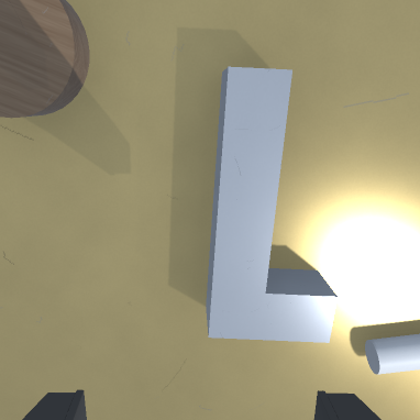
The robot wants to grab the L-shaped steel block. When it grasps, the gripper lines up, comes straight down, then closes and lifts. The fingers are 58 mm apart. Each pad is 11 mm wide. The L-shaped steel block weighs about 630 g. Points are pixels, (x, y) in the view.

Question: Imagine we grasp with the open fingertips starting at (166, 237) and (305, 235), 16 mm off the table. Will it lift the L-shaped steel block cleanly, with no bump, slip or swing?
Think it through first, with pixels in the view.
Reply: Way in: clear.
The fingers overlap it by 10 mm from their tips.
Width at the pads: 22 mm
Once gripped, the pads press on it head-on.
Weight: about 630 g
Center of mass: (252, 231), 6 mm horizontally from the middle of where it's gripped
The pads can hold that.
Answer: Yes.
